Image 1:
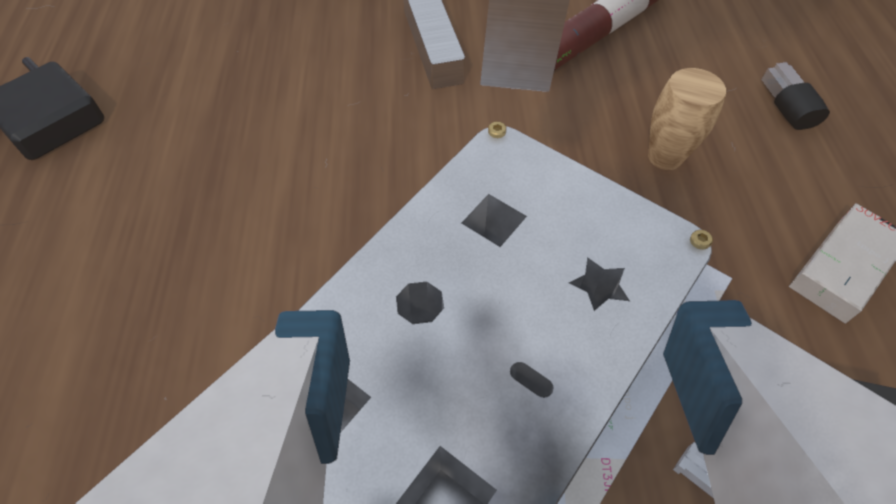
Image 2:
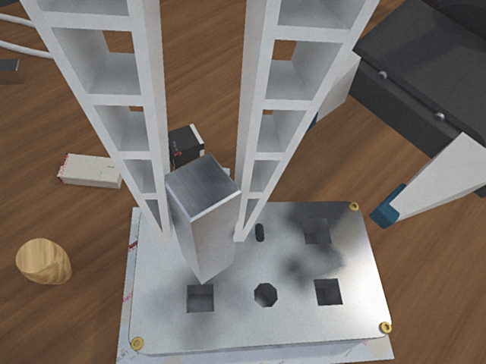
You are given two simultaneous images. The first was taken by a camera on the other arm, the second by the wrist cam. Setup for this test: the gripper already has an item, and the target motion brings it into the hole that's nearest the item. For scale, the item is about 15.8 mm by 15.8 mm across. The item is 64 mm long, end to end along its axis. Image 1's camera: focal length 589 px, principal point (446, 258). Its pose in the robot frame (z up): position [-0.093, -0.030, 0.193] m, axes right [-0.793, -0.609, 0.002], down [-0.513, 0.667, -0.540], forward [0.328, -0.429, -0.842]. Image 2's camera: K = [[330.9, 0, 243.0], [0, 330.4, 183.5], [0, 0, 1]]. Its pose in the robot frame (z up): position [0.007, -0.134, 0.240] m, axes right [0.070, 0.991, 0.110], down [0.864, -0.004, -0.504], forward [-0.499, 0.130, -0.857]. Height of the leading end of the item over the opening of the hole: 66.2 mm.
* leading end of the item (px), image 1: (515, 68)
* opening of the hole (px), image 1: (494, 219)
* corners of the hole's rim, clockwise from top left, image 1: (488, 193), (527, 216), (500, 247), (460, 223)
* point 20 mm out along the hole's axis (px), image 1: (498, 181)
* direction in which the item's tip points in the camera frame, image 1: [-0.04, 0.57, 0.82]
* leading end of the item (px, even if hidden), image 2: (207, 259)
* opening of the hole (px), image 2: (200, 298)
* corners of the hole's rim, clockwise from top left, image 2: (186, 285), (213, 283), (214, 311), (186, 313)
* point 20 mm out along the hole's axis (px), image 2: (200, 290)
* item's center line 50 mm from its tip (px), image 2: (202, 206)
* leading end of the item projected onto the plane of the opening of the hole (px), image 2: (205, 293)
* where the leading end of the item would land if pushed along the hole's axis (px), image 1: (495, 230)
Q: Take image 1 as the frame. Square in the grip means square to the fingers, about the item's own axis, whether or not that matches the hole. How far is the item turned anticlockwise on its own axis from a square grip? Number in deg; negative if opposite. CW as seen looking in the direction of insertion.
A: 32
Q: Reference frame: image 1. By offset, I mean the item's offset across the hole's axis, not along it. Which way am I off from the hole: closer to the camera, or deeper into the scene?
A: Closer to the camera.
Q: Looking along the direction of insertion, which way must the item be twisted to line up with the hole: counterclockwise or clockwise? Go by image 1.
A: clockwise
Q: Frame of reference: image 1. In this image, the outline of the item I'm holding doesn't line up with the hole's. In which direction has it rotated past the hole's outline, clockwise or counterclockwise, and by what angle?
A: Counterclockwise, 32°.
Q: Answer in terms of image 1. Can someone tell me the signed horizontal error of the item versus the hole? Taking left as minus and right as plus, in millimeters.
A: +1 mm
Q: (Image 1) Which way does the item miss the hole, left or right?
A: right
